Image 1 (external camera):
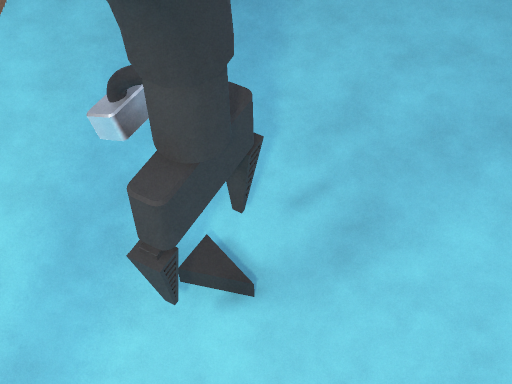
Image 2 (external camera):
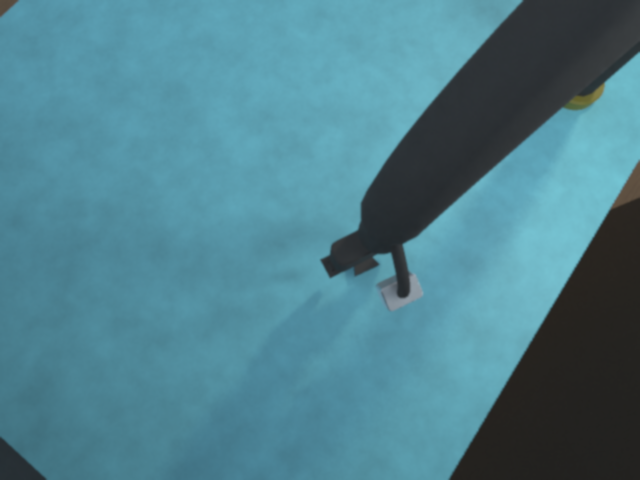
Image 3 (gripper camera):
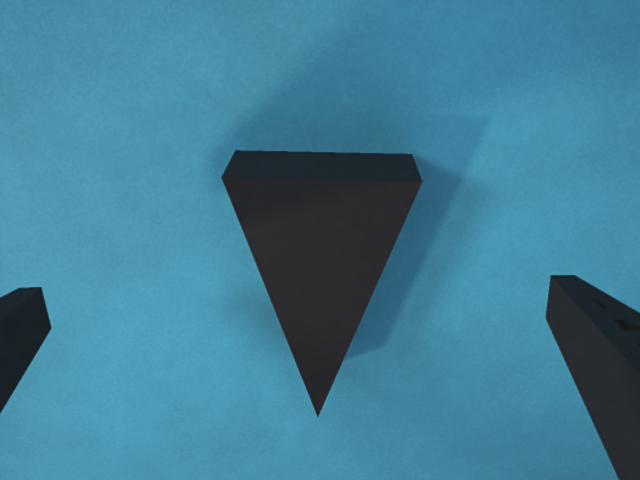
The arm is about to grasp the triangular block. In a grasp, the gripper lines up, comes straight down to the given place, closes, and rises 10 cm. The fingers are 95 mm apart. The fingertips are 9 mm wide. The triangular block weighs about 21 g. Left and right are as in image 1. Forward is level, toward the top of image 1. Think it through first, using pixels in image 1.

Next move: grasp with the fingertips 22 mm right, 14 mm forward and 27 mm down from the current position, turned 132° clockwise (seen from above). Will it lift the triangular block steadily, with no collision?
Open fingertips: (219, 214) and (254, 304)
Their height above the table: 10 mm
Way in: clear.
The fingers overlap it by 10 mm from their tips.
Width at the pads: 18 mm
Once gripped, the pads press on it about 20° from head-on.
Weight: about 21 g
Center of mass: (213, 268), 30 mm horizontally from the middle of where it's gripped
The pads can hold that.
Answer: Yes
